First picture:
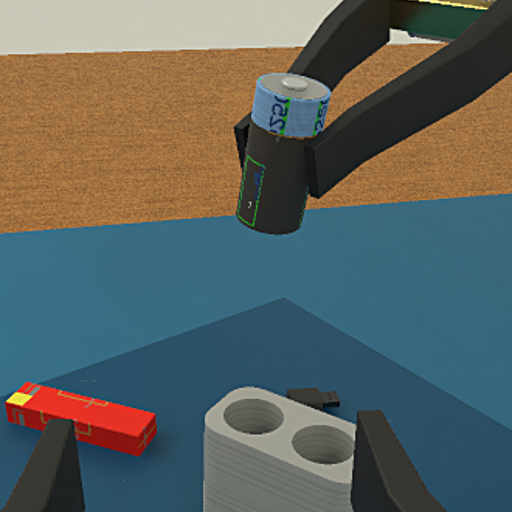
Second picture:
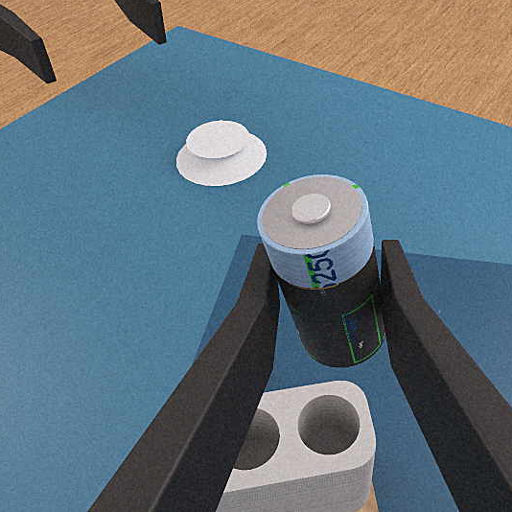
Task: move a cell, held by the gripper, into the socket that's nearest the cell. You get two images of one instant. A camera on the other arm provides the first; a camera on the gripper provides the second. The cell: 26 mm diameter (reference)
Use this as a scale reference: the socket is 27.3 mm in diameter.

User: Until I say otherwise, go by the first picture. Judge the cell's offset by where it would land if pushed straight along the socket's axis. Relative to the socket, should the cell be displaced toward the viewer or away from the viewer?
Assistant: Toward the viewer

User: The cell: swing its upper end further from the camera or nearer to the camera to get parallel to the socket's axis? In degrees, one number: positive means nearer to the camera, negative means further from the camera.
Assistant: -5

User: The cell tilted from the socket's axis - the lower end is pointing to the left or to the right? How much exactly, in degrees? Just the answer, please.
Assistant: 7° left

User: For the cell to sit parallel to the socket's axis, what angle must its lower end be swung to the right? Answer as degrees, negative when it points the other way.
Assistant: +7
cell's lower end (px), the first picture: (268, 218)
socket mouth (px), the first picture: (253, 415)
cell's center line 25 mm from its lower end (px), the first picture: (280, 156)
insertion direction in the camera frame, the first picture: [-0.03, 0.79, 0.61]
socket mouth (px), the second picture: (328, 423)
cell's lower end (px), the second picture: (343, 329)
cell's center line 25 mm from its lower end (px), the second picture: (329, 278)
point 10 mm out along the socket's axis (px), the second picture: (328, 413)
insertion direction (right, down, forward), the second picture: [0.01, 0.66, 0.75]
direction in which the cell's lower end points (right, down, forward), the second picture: [0.16, 0.65, 0.74]
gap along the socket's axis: 87.6 mm
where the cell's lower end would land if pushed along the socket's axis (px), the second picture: (343, 443)
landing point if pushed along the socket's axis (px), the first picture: (256, 402)
